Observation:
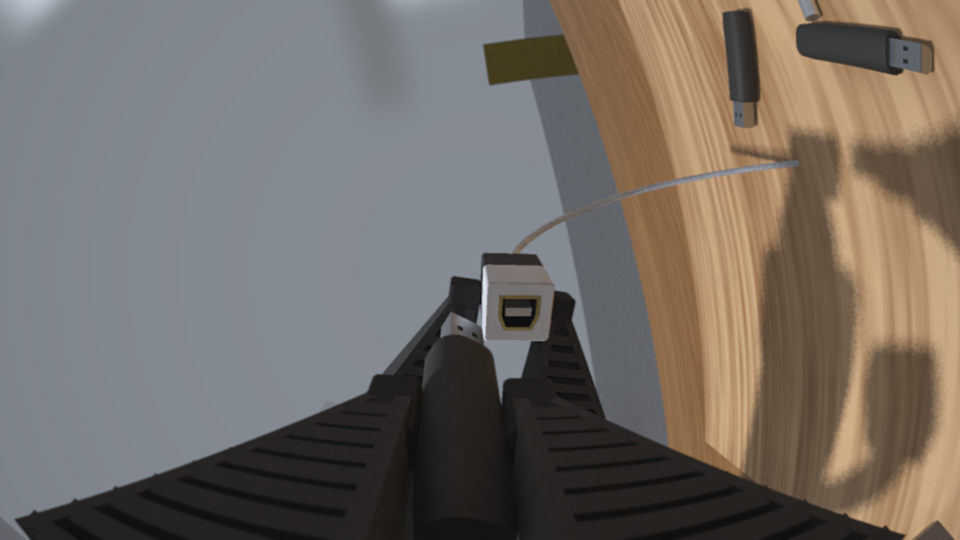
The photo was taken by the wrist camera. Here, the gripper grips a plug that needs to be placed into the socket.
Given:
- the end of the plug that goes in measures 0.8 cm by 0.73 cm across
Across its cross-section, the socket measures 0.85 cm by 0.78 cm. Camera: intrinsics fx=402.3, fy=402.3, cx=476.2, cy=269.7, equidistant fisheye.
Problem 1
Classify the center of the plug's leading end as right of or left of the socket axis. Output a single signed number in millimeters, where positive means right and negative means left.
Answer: -15
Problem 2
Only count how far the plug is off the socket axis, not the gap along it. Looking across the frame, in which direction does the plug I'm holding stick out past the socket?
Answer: To the left.
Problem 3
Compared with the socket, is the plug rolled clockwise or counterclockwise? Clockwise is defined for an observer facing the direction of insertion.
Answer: Clockwise
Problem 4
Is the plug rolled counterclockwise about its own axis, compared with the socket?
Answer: No
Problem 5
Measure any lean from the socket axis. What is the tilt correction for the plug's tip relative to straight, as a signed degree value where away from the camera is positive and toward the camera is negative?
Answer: +2.4°
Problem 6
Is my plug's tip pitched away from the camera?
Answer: No.
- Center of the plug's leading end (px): [458, 331]
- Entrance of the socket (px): [518, 313]
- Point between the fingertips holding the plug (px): [461, 399]
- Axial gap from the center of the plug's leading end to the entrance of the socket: 7 mm
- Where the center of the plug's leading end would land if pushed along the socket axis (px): [458, 317]
